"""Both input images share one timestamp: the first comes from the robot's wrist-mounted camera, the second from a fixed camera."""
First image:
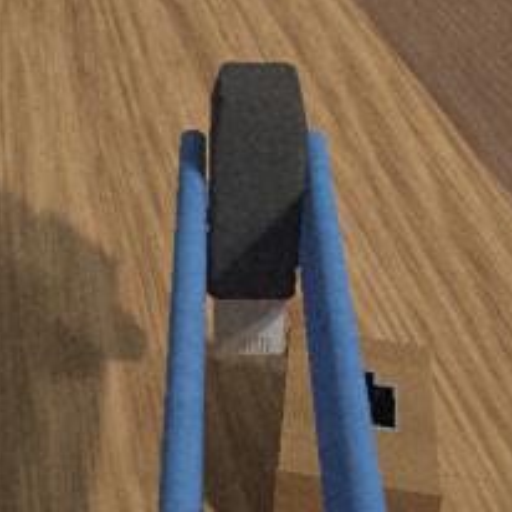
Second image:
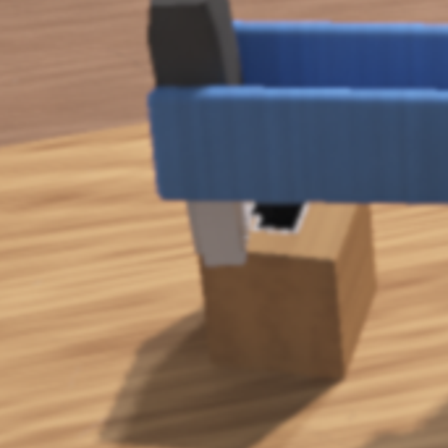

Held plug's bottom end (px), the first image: (246, 337)
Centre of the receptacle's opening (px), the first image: (358, 402)
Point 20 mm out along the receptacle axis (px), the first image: (368, 321)
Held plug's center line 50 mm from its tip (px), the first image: (258, 93)
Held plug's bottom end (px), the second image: (228, 245)
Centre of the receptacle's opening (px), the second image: (283, 209)
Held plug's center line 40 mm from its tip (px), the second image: (193, 49)
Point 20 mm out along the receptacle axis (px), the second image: (274, 118)
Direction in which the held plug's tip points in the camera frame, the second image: [0.08, 0.84, 0.54]
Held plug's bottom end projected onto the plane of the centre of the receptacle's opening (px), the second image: (232, 276)
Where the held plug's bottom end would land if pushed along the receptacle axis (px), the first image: (245, 363)
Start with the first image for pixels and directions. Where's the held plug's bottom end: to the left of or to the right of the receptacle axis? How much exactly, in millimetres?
Left, 19.7 mm
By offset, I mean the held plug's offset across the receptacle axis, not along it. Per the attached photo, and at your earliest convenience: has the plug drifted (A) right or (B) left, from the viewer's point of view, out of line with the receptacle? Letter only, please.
B
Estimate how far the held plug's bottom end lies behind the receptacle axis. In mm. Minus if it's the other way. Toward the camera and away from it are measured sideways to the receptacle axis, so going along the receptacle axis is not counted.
3.7
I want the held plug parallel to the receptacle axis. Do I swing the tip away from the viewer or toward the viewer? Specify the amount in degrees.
Away, 3°
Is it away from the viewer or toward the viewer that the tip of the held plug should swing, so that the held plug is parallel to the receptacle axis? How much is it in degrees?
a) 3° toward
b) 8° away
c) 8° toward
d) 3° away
d
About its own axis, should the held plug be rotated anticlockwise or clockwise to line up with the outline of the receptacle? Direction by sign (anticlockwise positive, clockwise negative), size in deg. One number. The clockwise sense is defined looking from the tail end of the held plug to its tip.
-9
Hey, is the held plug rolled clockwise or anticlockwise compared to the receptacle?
Anticlockwise
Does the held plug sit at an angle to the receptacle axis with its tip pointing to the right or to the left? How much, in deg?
Left, 1°
